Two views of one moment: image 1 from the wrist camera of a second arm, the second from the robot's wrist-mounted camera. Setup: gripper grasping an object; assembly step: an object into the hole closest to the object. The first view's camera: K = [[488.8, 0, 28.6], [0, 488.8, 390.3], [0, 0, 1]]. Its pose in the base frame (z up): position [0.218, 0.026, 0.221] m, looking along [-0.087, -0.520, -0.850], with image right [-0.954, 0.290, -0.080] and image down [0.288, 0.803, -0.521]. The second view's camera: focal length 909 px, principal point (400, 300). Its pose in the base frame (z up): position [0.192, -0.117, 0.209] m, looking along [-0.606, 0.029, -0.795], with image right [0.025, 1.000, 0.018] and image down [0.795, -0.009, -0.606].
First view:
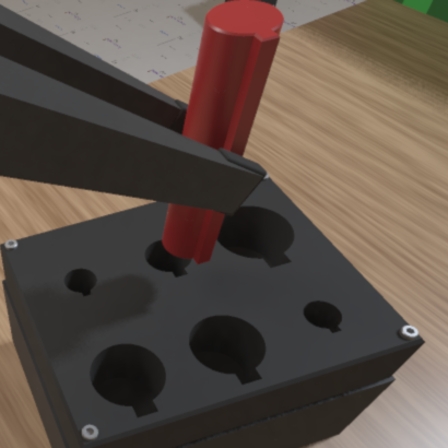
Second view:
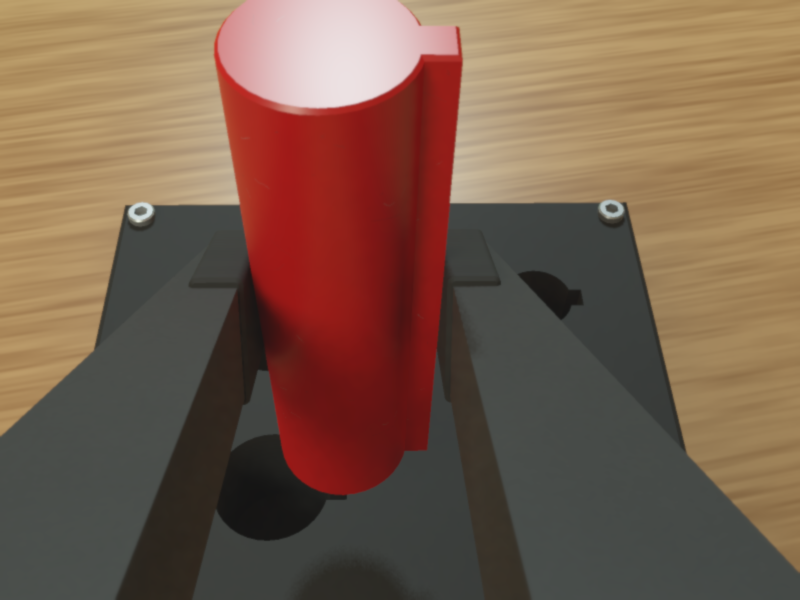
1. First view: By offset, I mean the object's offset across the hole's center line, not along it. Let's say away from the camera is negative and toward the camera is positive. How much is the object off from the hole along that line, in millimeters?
+14 mm
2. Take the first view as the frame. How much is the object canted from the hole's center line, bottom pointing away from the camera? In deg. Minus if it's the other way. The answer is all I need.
0.1
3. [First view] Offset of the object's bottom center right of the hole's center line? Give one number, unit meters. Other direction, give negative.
0.007
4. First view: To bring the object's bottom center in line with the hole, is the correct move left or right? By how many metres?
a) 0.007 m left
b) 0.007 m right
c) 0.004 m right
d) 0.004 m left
a
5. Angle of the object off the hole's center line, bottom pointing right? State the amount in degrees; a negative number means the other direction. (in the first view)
-0.1
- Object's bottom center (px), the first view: (187, 241)
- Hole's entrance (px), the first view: (168, 255)
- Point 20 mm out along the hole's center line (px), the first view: (175, 223)
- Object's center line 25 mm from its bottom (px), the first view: (199, 194)
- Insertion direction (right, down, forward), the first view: [0.08, 0.52, 0.85]
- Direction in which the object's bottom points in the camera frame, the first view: [0.08, 0.52, 0.85]
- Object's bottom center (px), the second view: (344, 438)
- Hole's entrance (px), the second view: (271, 485)
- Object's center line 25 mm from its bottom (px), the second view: (339, 362)
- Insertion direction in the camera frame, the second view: [-0.02, 0.61, 0.80]
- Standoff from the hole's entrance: 0.022 m
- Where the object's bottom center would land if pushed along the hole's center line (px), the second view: (347, 491)
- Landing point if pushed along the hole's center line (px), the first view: (178, 276)
